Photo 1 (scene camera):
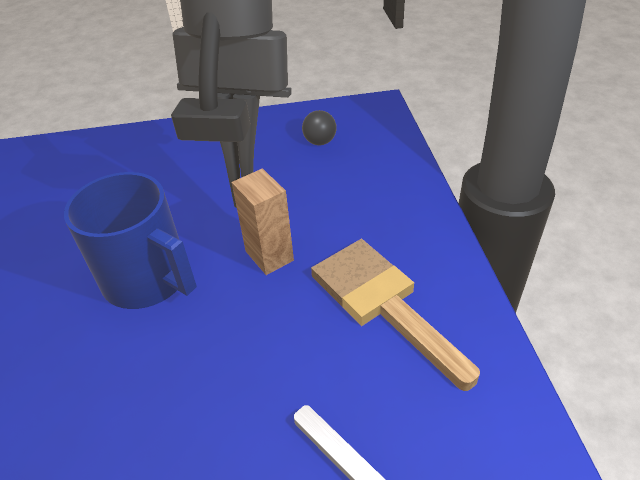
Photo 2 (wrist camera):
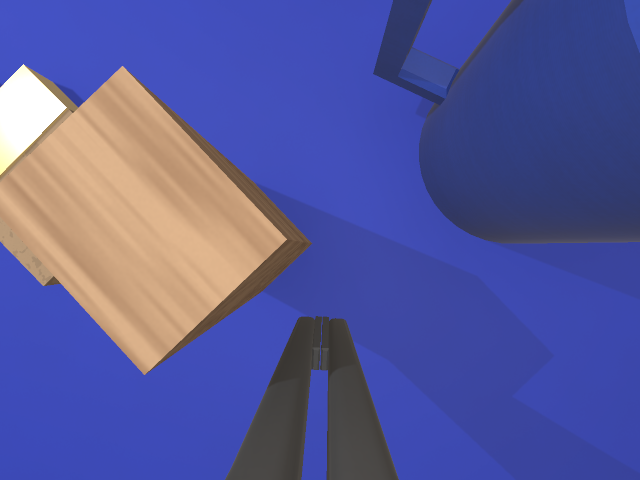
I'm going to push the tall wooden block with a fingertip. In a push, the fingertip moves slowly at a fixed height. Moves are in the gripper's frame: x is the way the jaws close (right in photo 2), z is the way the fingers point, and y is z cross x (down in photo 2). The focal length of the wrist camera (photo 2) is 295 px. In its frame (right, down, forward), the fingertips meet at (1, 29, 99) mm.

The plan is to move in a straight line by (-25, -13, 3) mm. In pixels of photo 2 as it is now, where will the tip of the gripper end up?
(250, 282)

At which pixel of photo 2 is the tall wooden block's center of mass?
(225, 231)

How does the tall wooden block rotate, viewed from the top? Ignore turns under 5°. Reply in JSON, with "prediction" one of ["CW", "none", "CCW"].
{"prediction": "CW"}

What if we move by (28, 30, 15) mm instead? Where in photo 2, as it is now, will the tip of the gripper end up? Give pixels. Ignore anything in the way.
(388, 379)

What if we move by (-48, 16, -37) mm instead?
(105, 455)
